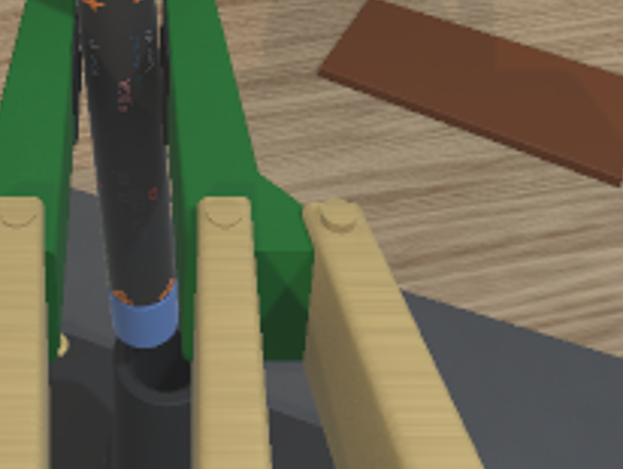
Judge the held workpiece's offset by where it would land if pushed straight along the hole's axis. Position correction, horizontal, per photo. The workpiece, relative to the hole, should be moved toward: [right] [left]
Right

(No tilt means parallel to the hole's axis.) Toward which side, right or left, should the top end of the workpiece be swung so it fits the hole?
right

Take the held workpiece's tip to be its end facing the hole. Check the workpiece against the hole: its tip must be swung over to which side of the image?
Left

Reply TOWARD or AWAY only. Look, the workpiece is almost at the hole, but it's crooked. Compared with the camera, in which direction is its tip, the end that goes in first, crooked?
AWAY

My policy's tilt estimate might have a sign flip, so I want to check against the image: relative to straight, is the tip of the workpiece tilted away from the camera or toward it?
The tip is tilted away from the camera.
